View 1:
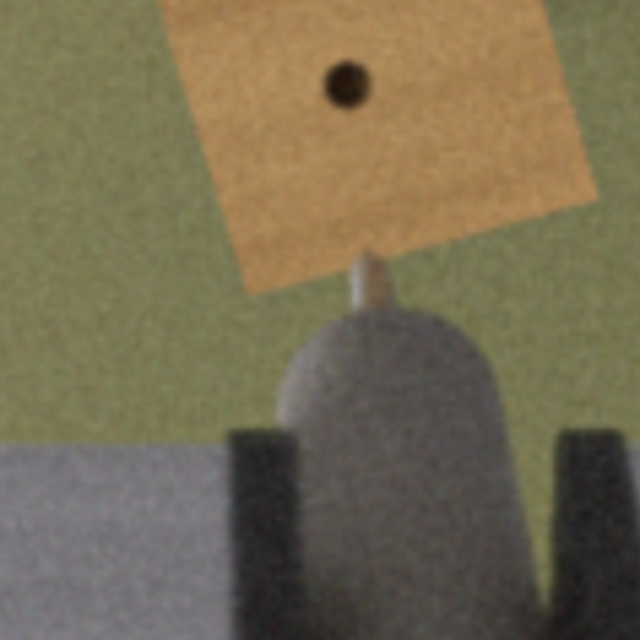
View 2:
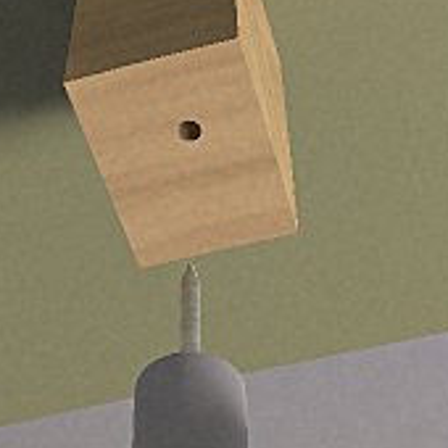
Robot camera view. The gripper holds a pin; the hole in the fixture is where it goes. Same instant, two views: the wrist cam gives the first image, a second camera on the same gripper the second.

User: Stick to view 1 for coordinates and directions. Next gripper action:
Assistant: It's lined up and straight, so slide it straight in.
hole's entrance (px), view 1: (347, 85)
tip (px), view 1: (368, 251)
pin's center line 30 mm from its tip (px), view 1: (410, 559)
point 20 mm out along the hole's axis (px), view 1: (367, 235)
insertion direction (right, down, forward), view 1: [0.00, -0.18, 0.98]
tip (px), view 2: (190, 264)
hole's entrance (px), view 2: (189, 131)
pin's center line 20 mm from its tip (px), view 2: (190, 417)
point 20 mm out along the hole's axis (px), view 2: (188, 246)
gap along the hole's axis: 22.4 mm
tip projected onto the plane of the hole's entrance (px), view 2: (190, 133)
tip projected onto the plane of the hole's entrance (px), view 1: (345, 80)
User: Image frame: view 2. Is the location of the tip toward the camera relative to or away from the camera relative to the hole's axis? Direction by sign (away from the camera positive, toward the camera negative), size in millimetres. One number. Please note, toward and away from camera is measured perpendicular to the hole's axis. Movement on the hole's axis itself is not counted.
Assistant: 0.3
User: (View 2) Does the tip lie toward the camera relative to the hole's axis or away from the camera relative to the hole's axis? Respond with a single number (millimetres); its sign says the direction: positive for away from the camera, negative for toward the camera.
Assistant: 0.3
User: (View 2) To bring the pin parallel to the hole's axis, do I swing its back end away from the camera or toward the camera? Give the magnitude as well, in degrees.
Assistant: 0°
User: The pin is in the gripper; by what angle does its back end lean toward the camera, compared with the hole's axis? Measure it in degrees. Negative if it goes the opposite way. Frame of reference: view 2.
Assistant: 0
